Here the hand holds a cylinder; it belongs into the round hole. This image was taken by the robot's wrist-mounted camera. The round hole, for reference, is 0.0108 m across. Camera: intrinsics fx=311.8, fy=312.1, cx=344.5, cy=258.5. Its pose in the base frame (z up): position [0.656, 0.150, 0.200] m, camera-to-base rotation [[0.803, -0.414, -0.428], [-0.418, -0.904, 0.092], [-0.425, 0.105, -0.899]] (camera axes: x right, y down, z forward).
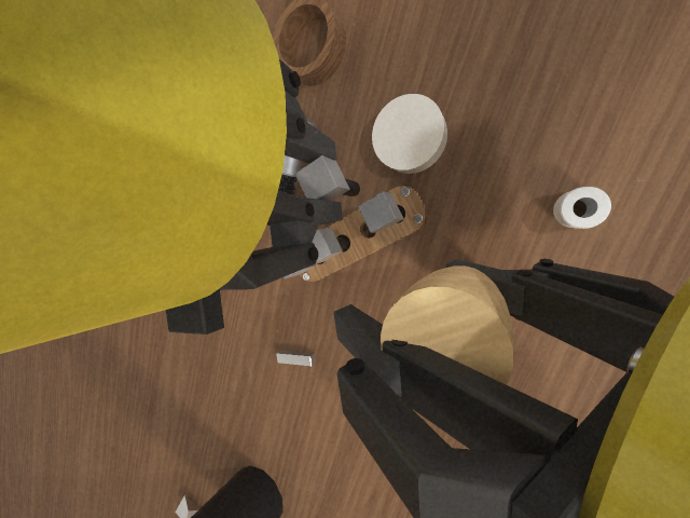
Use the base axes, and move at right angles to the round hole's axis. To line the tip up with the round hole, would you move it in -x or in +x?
-x
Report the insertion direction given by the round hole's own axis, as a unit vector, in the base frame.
[0.00, 0.00, -1.00]
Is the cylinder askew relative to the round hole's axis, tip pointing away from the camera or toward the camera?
away
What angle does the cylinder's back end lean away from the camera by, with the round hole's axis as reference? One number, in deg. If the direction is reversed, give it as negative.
-3
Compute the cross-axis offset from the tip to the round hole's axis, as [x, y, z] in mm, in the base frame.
[-9.2, -19.9, 0.0]
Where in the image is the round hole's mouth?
(368, 229)
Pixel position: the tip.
(353, 188)
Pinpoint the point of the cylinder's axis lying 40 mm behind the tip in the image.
(319, 180)
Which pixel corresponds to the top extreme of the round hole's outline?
(369, 220)
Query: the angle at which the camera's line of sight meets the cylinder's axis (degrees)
21°
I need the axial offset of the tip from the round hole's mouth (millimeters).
20.7 mm
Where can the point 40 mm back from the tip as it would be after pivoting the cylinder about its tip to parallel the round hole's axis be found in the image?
(314, 179)
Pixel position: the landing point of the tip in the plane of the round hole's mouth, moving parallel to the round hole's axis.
(367, 192)
